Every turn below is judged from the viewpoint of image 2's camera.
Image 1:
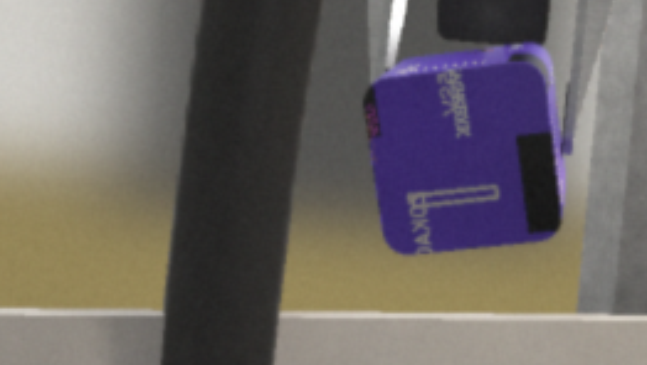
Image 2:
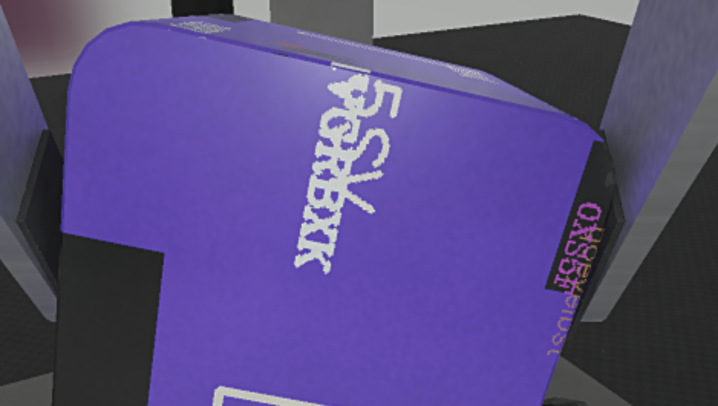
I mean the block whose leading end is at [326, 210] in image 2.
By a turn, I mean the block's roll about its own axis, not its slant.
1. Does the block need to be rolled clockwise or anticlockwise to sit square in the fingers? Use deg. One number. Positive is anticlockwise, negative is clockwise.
+12
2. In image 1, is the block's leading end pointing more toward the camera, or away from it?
toward
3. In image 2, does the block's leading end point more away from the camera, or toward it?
away
